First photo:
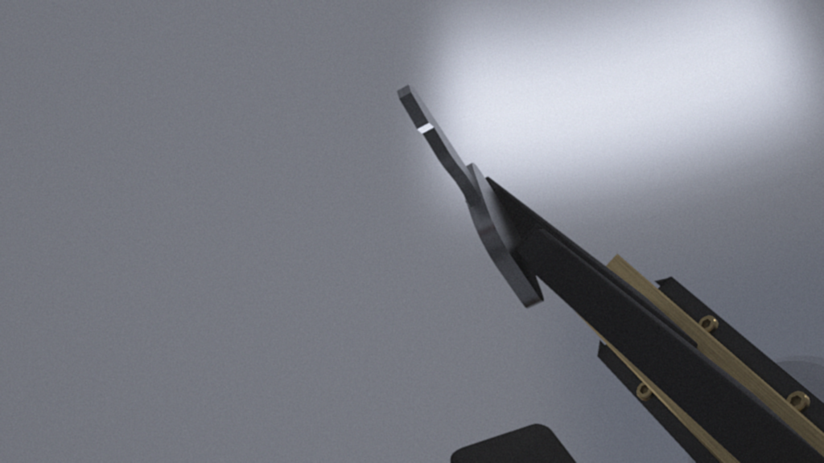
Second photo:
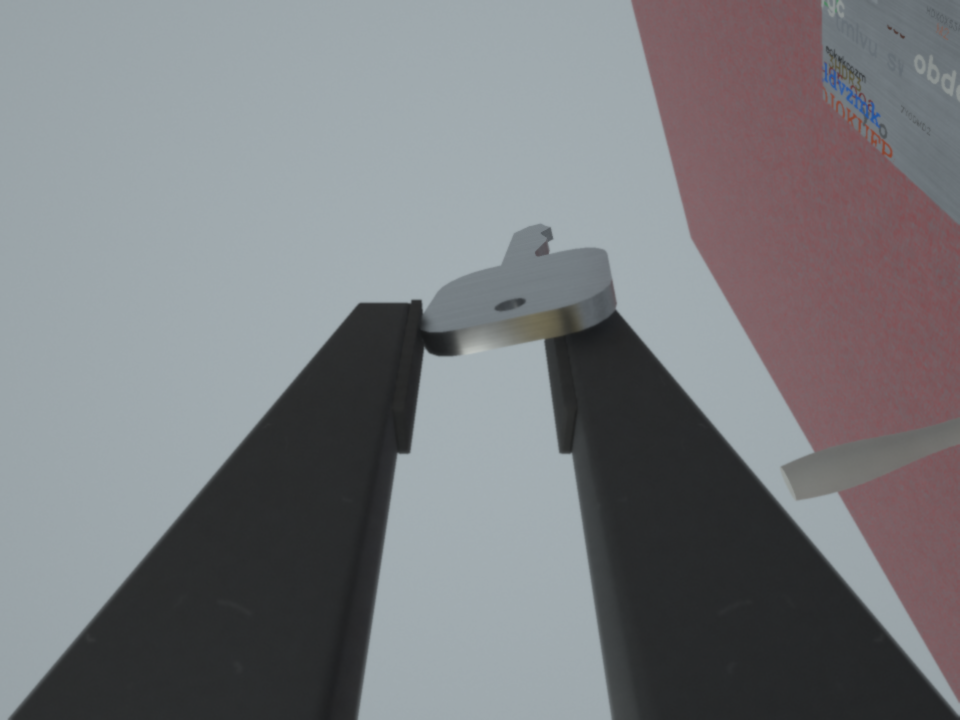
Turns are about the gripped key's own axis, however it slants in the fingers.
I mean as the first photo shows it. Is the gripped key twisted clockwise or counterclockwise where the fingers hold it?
Clockwise

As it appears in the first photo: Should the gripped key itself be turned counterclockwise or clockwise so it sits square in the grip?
Counterclockwise

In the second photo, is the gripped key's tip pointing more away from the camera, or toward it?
Away
